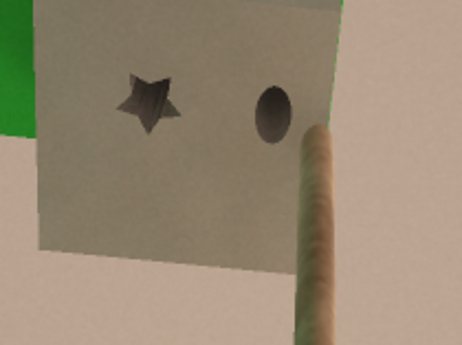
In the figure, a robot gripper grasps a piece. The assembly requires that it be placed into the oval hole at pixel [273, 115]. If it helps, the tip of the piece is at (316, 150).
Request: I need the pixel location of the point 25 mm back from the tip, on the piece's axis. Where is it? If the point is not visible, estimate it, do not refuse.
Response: (315, 235)
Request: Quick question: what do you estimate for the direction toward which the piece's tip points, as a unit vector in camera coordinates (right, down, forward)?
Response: [0.00, -0.68, 0.74]
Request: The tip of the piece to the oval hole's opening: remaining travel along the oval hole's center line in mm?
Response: 4 mm
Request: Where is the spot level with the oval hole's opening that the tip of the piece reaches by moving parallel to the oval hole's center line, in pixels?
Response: (316, 140)
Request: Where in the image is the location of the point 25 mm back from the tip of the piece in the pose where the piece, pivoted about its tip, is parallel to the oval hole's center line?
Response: (315, 217)
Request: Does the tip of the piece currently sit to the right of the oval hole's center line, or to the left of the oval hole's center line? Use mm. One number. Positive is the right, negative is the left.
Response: 7
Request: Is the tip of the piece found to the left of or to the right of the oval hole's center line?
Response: right
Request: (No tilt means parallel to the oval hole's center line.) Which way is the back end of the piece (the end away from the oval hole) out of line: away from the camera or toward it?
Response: Away from the camera
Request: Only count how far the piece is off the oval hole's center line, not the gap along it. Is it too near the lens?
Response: No
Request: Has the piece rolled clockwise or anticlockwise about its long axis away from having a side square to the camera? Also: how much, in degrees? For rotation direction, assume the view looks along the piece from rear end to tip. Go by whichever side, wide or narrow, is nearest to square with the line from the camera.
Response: 7 deg clockwise
